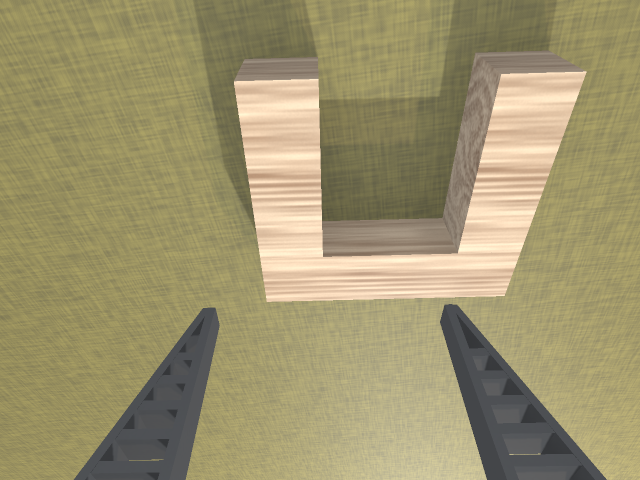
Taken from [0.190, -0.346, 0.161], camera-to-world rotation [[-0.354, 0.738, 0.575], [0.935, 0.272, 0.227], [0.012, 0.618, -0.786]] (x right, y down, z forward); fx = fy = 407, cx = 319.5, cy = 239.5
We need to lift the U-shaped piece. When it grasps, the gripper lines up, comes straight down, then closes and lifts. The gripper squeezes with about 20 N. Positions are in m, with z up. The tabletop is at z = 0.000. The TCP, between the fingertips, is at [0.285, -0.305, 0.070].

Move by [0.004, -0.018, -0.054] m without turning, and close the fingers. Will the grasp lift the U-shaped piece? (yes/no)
yes

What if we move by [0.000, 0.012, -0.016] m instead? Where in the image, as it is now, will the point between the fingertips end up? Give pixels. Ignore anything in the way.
[359, 288]

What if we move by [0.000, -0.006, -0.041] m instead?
[314, 234]

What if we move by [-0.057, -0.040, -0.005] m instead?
[260, 108]

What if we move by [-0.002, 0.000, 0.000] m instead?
[332, 310]

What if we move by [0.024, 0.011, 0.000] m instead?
[332, 363]

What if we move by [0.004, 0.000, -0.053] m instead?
[322, 228]
